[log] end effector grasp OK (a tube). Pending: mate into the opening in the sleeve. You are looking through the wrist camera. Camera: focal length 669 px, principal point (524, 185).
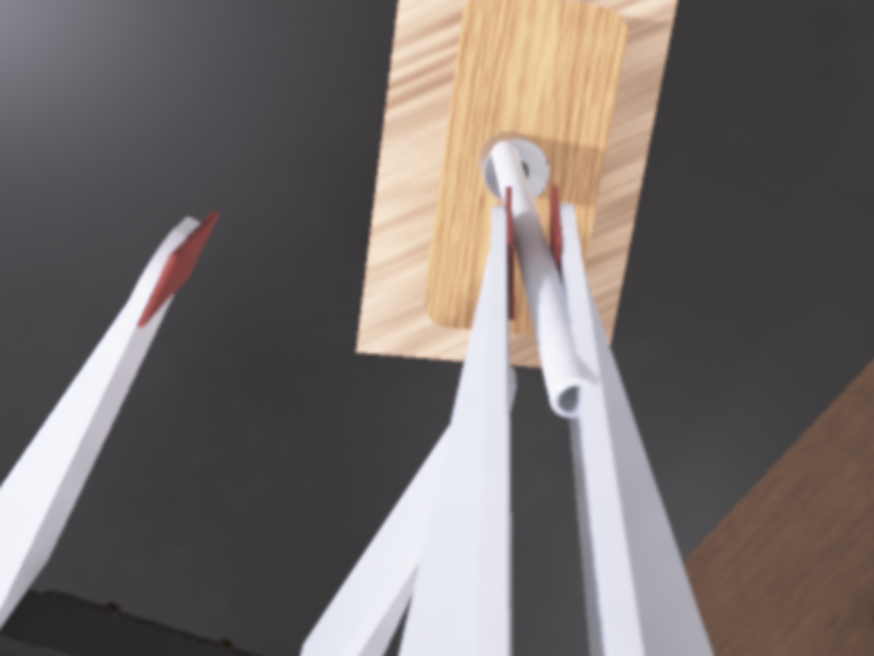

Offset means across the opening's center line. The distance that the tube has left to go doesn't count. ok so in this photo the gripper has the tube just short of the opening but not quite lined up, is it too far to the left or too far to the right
too far to the left
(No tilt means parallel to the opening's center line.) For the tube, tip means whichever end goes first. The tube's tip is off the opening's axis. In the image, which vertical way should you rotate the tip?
Down
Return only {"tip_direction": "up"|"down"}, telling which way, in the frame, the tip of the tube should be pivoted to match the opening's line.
{"tip_direction": "down"}
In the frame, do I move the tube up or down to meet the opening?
down
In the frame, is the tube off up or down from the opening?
up
